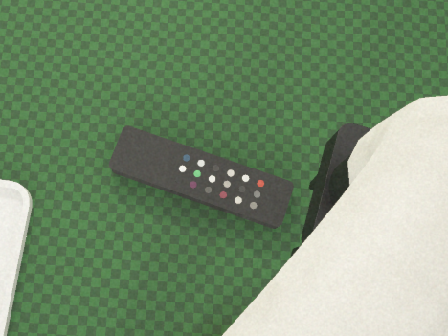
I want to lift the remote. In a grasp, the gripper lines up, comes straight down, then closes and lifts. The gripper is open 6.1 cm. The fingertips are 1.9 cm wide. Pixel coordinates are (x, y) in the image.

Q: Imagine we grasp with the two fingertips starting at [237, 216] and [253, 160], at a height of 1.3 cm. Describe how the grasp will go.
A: It's held firmly, and lifts cleanly.
